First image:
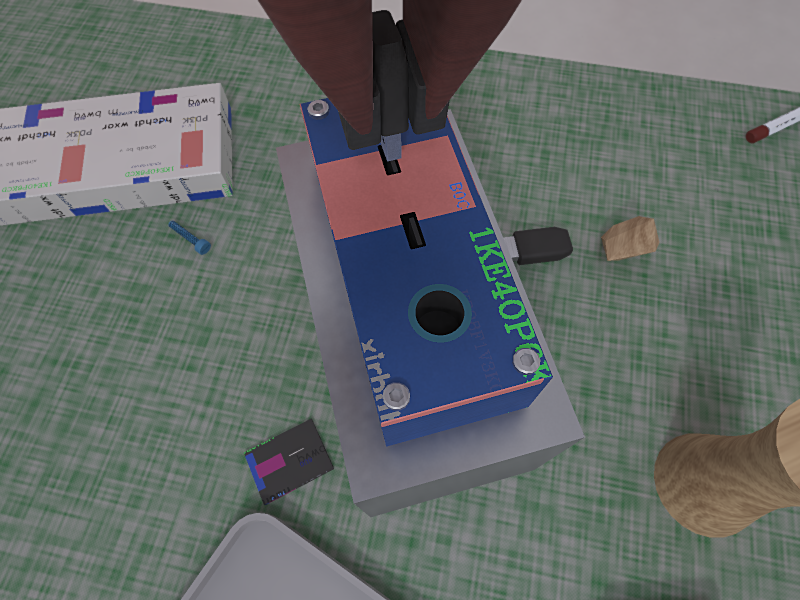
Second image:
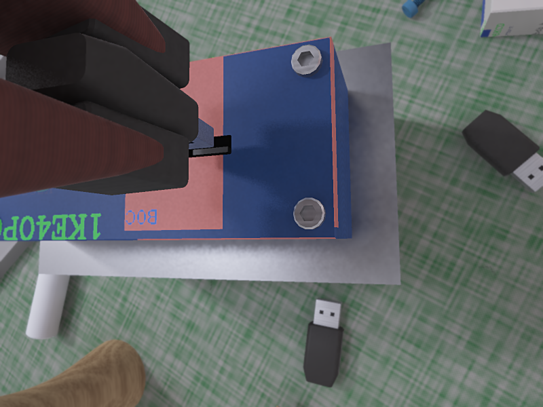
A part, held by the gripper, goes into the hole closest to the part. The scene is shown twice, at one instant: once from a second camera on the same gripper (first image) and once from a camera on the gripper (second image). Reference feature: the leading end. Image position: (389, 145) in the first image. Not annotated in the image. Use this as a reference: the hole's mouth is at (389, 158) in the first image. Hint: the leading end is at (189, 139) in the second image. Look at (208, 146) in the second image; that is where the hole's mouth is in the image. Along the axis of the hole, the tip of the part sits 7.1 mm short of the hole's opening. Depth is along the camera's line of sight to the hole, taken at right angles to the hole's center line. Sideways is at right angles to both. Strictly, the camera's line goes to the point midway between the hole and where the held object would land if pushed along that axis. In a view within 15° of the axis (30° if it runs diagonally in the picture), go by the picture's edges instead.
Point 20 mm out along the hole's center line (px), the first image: (386, 111)
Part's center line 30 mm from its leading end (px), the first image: (384, 59)
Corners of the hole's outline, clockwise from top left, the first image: (377, 145), (391, 142), (401, 172), (386, 175)
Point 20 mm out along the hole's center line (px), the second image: (159, 122)
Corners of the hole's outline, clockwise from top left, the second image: (186, 139), (231, 134), (231, 154), (186, 158)
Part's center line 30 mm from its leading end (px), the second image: (95, 89)
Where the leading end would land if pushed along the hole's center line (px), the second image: (204, 147)
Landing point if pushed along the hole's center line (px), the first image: (390, 161)

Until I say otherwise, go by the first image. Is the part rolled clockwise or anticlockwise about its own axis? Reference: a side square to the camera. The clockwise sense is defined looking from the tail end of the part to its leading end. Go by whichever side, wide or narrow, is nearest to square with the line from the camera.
Anticlockwise

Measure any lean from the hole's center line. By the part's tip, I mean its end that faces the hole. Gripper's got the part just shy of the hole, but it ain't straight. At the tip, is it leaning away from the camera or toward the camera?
Toward

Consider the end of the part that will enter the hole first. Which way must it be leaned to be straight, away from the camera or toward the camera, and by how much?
Away from the camera, 3°

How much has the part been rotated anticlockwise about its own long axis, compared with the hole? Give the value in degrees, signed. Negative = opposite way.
1

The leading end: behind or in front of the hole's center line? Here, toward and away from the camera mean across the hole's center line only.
In front

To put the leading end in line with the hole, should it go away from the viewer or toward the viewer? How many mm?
Away, 1.0 mm

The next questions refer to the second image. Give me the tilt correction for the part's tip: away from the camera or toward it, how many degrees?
Toward the camera, 3°

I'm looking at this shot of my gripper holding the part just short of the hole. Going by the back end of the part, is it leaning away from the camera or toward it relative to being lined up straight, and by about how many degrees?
Toward the camera, 3°
